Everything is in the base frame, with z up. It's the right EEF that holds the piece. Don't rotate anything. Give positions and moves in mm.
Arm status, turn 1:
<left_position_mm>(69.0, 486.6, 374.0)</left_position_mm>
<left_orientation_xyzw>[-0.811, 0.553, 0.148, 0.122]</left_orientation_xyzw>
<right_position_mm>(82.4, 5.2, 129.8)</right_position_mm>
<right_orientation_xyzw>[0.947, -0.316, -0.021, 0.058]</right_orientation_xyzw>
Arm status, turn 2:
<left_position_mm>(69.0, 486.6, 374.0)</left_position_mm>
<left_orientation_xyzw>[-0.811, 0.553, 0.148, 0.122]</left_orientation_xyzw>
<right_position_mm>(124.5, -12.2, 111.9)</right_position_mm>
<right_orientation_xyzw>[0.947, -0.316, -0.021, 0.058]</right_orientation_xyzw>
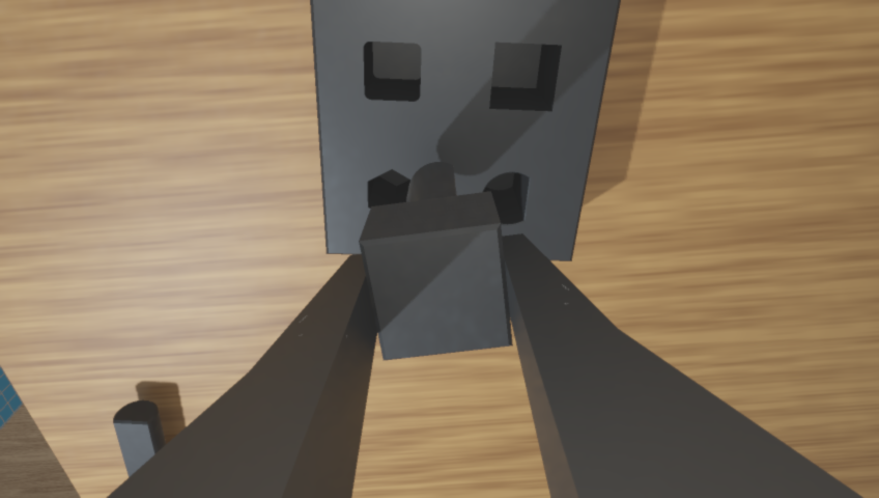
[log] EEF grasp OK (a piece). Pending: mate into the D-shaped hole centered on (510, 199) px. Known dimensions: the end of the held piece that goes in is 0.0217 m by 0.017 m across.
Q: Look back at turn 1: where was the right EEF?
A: (82.4, 5.2, 129.8)
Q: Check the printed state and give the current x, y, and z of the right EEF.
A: (124.5, -12.2, 111.9)
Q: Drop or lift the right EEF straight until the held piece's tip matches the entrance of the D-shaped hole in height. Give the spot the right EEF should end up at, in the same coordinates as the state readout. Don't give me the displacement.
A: (124.5, -12.2, 99.1)
